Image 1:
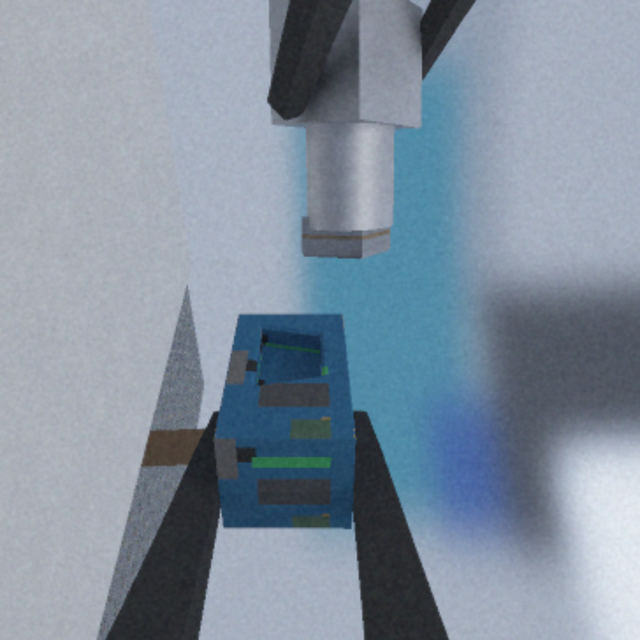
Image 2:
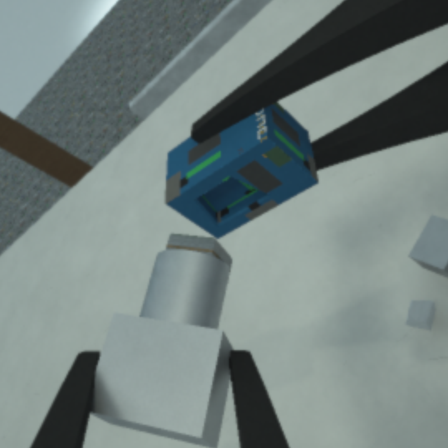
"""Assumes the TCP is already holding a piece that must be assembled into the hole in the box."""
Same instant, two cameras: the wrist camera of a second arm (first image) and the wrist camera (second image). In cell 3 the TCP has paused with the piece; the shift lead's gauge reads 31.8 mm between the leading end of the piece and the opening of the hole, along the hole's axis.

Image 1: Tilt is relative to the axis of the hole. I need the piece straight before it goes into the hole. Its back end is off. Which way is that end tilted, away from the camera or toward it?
Away from the camera.

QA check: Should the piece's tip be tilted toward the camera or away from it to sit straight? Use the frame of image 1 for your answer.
The tip should be tilted 18° away from the camera.

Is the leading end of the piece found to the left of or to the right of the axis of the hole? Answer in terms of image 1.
Right

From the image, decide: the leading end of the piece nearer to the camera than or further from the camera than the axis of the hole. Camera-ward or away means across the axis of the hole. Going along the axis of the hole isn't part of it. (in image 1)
Further

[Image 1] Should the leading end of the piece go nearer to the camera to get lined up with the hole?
Yes

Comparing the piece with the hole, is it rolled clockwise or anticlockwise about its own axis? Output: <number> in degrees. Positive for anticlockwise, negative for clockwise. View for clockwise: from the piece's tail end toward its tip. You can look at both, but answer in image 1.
-32

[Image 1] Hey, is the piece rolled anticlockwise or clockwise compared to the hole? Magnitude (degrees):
Clockwise, 32°

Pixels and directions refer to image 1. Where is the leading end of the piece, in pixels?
(350, 252)

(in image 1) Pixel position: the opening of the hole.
(289, 353)

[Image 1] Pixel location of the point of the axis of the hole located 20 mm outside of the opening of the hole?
(288, 294)

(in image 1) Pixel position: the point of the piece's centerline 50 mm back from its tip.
(350, 59)

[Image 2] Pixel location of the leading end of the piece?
(197, 244)

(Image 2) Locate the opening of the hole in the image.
(228, 200)

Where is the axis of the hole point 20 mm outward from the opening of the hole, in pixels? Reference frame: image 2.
(230, 238)

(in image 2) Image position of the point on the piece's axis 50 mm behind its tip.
(163, 383)

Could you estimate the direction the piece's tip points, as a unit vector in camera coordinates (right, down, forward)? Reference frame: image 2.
[0.23, -0.85, 0.47]

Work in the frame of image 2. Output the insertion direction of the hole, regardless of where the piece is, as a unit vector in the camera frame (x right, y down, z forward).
[0.02, -0.74, 0.67]

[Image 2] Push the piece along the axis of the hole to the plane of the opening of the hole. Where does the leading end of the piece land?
(197, 182)

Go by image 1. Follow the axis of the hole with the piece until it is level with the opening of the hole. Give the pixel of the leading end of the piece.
(347, 349)

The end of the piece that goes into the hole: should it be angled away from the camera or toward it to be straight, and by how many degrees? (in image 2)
Away from the camera, 12°

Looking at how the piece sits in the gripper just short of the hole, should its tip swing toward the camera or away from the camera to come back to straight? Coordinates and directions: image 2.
Its tip should swing 12° away from the camera.
